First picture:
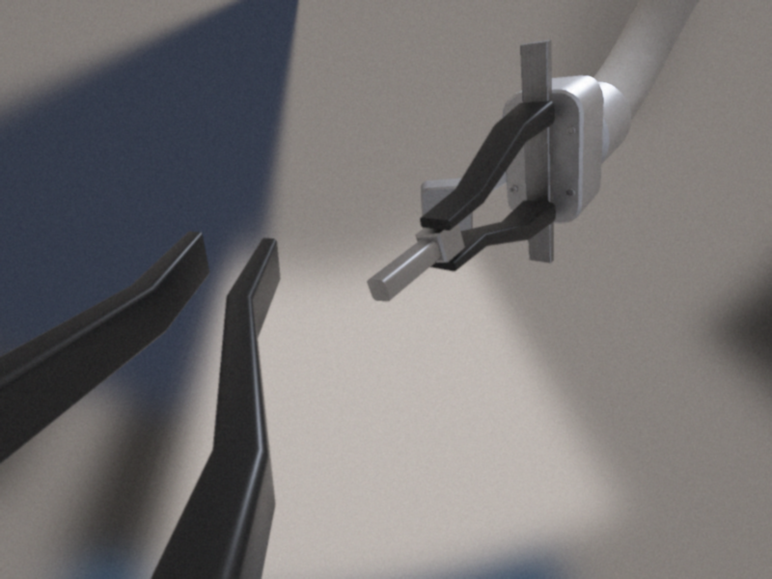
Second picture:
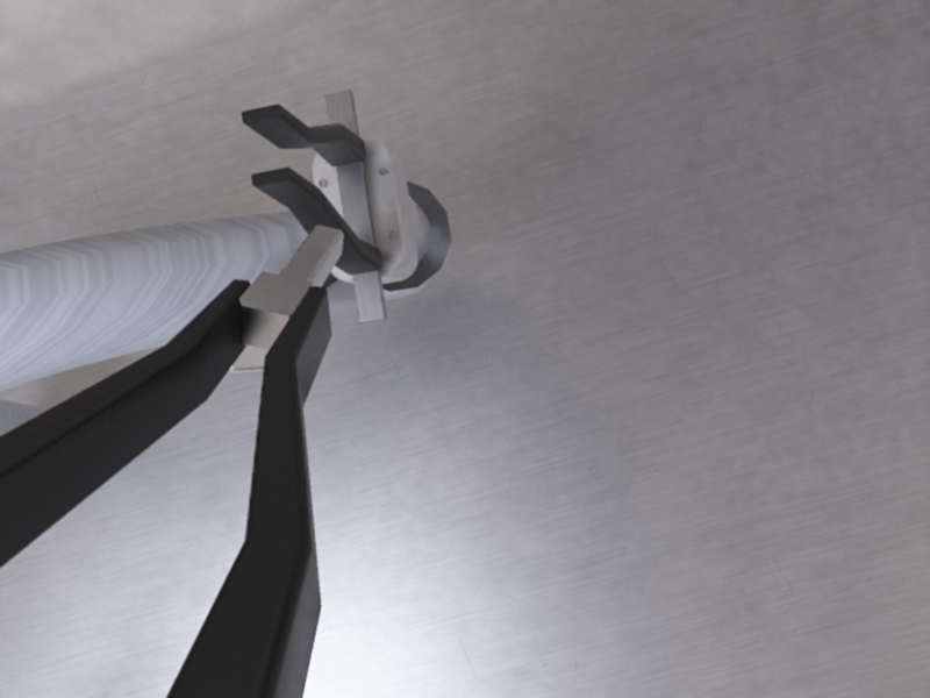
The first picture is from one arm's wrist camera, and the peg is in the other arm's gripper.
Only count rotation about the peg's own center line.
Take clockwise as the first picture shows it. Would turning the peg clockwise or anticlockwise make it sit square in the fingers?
Clockwise

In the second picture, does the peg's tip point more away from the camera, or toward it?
Away
